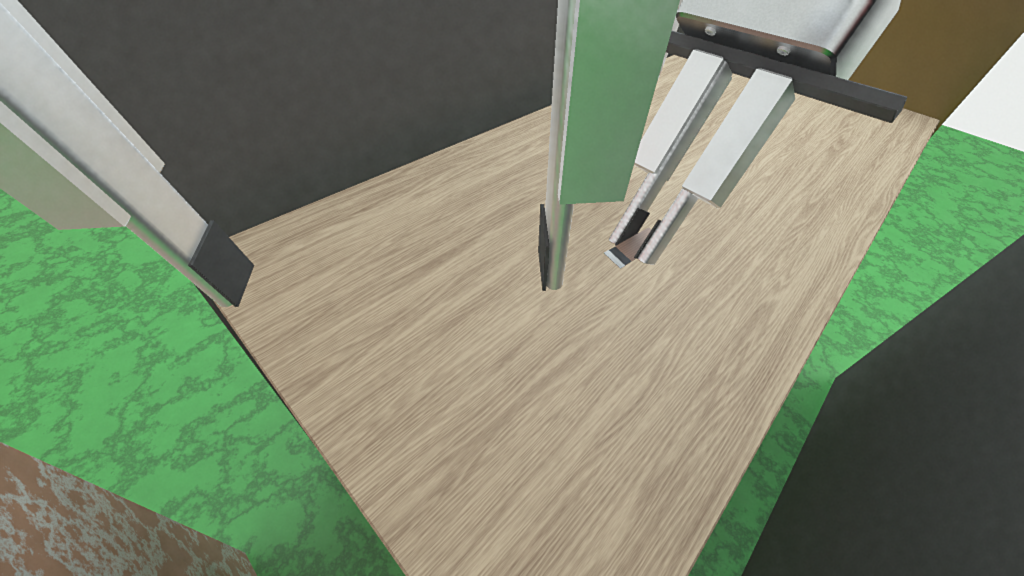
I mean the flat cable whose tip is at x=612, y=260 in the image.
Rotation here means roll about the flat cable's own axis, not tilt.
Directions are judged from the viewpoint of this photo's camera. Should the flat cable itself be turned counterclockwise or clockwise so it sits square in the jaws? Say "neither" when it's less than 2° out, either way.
Counterclockwise
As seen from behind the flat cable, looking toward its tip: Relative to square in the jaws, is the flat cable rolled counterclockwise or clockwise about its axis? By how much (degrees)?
Counterclockwise, 11°
